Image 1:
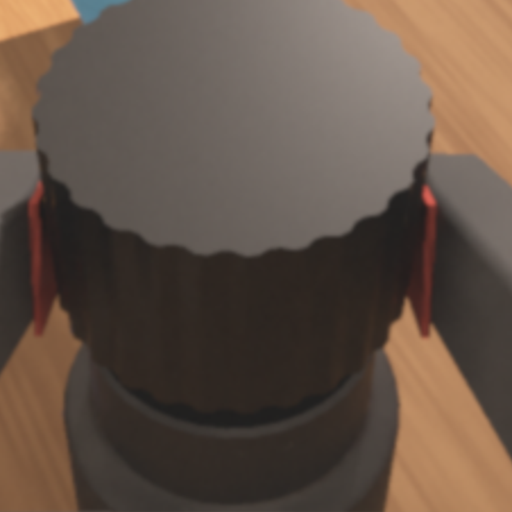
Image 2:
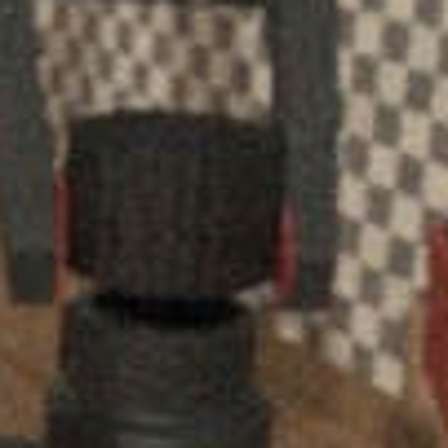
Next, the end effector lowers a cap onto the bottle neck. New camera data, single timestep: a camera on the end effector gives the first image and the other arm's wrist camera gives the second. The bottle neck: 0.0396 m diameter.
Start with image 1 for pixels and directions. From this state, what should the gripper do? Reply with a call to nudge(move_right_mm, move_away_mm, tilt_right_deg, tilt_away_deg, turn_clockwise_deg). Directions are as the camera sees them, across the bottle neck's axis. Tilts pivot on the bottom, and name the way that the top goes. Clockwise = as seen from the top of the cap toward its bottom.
nudge(0.0, 0.2, 0, 0, 0)
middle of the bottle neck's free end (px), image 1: (232, 306)
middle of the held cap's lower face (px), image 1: (232, 263)
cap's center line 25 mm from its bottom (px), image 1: (233, 124)
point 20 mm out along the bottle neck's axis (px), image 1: (232, 206)
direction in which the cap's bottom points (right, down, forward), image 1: [-0.01, 0.70, 0.71]
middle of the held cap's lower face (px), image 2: (168, 264)
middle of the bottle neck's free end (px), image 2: (165, 306)
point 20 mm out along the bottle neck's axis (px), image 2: (172, 216)
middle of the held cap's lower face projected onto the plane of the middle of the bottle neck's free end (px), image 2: (165, 306)
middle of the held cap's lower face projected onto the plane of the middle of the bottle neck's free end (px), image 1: (232, 308)
